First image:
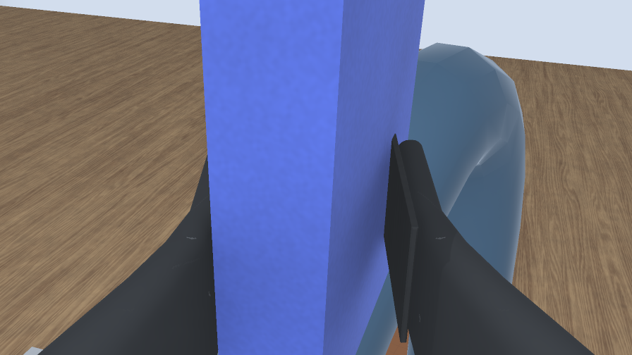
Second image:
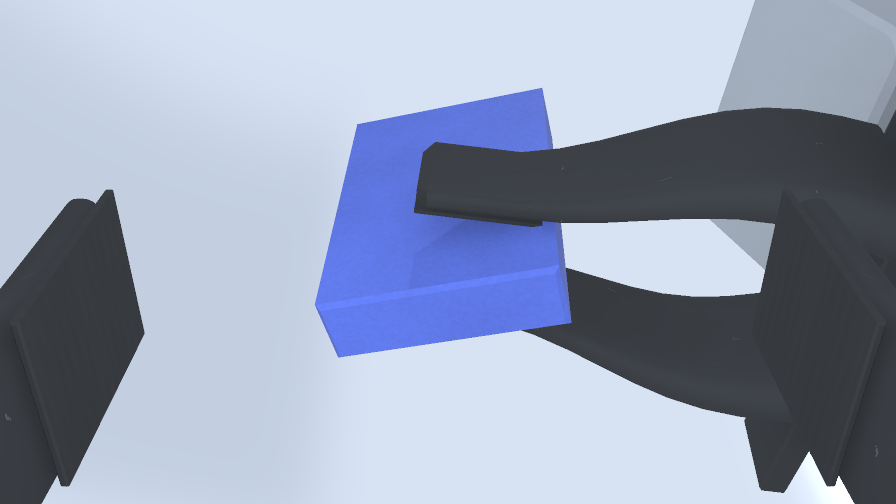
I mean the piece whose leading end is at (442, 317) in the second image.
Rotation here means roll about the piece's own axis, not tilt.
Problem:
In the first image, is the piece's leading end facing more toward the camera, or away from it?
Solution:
Away
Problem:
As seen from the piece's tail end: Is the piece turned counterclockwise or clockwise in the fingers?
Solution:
Clockwise
